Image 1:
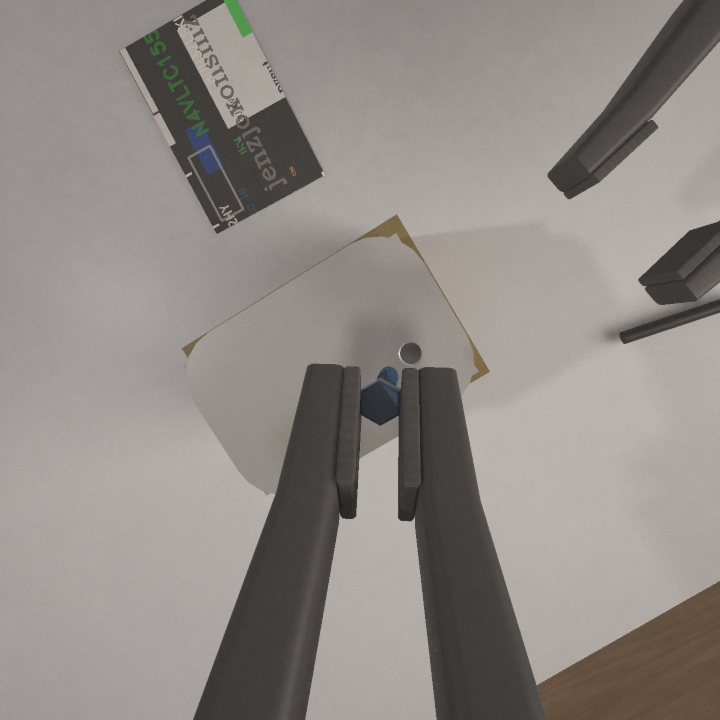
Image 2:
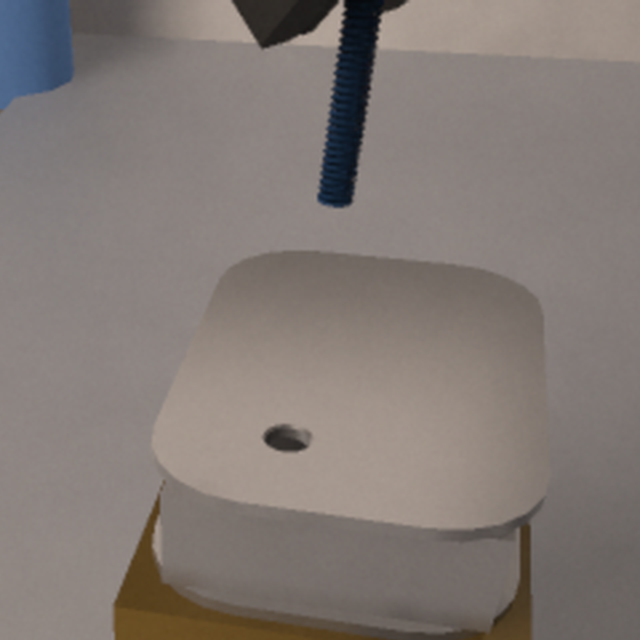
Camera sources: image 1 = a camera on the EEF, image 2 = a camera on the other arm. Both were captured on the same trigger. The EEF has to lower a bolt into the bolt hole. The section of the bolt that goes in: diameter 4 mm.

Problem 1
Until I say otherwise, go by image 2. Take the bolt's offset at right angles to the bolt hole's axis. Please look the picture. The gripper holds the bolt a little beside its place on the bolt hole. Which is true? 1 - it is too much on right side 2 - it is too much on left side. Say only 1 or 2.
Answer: 1
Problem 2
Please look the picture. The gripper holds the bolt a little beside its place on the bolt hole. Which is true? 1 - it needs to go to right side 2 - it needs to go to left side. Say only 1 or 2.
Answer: 2
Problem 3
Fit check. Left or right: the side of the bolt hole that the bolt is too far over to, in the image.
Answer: Right
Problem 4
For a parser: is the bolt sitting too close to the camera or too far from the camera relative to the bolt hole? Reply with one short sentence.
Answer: It is too far from the camera.
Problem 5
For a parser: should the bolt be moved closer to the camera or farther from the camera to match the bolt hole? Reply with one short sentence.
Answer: It should be moved closer to the camera.
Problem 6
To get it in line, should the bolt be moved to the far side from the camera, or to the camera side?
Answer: To the camera side, 5 mm.
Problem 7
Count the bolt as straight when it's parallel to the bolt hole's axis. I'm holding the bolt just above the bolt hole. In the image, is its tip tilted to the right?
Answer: No
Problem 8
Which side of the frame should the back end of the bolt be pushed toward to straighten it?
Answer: Left
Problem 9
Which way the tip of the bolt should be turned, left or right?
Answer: It should be turned to the right.
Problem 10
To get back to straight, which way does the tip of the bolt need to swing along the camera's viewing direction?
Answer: Away from the camera
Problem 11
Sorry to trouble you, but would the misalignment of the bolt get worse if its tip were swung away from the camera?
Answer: No
